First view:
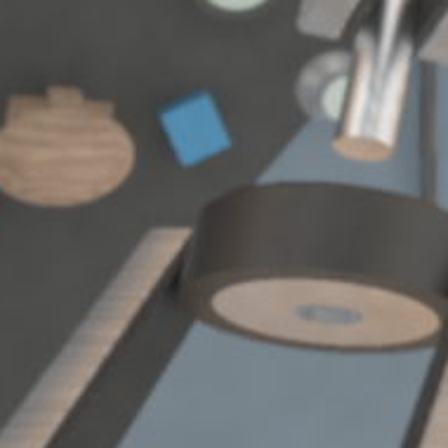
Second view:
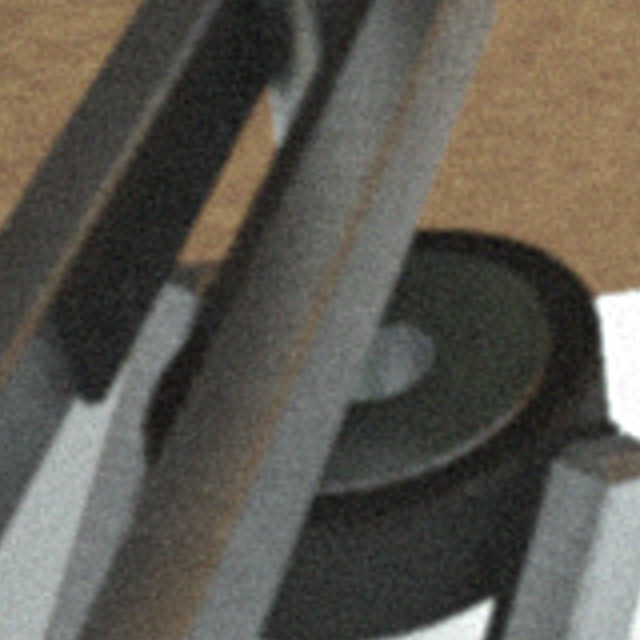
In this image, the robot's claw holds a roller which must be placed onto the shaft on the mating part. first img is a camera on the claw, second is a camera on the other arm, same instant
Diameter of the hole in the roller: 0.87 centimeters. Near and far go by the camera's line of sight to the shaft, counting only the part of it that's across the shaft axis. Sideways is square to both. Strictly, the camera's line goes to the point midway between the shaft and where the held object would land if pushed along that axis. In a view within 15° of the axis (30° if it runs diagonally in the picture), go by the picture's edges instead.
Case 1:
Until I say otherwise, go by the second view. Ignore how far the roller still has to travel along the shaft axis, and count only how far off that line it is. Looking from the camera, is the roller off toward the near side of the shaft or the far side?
Far side
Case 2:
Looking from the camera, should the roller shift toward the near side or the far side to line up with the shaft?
Near side
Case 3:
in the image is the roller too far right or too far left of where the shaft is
too far right
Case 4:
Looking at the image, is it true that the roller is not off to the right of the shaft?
No
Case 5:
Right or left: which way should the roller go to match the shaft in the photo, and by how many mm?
Left, 1.5 mm
